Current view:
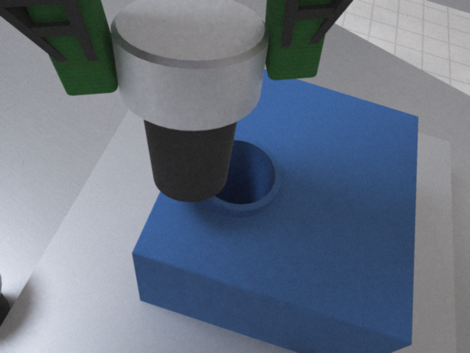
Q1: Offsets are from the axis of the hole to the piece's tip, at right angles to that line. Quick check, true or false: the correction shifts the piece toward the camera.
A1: False
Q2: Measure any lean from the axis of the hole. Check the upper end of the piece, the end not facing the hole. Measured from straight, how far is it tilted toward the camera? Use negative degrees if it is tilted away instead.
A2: -11°
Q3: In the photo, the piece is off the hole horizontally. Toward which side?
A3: The left side
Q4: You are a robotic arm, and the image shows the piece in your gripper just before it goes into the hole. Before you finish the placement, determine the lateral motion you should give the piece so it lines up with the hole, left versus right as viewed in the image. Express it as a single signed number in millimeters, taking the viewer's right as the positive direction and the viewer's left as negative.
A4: +13 mm
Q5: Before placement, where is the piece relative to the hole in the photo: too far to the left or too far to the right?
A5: It's too far to the left.
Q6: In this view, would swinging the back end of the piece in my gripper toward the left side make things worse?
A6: Yes
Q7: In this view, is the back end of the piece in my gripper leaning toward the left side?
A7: Yes
